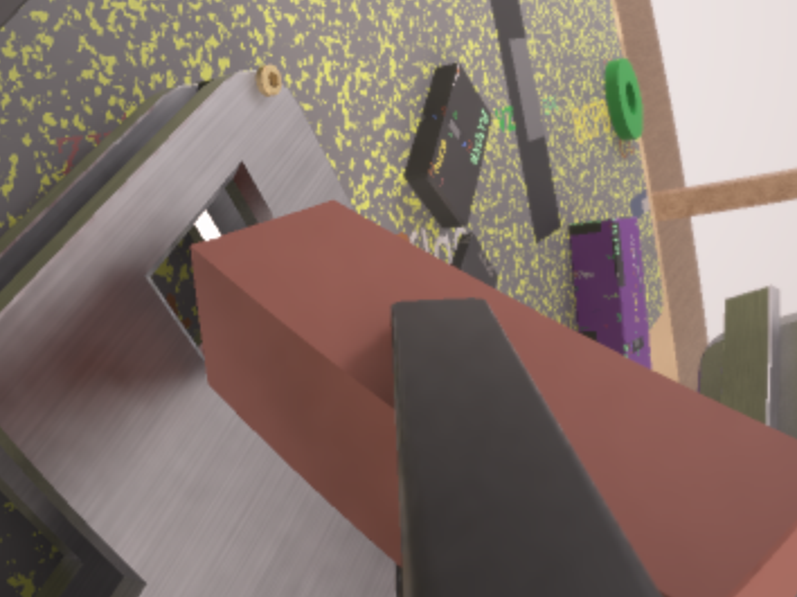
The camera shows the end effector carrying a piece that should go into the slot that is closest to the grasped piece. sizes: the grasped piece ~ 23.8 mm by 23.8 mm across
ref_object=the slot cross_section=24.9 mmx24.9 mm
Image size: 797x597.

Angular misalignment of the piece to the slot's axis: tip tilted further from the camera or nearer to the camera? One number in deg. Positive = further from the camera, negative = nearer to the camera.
16
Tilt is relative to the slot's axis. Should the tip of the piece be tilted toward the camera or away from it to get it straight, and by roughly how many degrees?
Toward the camera, 16°
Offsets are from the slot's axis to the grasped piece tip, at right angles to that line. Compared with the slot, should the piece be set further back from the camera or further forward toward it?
Further back
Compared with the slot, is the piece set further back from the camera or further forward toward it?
Further forward
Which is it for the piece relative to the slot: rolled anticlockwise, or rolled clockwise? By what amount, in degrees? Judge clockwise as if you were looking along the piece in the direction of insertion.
Clockwise, 19°
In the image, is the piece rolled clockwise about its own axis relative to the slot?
Yes
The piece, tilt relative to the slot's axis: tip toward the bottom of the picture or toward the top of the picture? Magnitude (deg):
Up, 26°
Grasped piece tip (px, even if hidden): (268, 291)
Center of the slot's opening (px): (240, 285)
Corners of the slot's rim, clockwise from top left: (241, 177), (307, 290), (240, 394), (159, 277)
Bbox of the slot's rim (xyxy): [159, 177, 307, 394]
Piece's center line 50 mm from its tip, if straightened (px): (597, 268)
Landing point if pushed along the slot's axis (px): (221, 292)
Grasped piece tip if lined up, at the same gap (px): (287, 283)
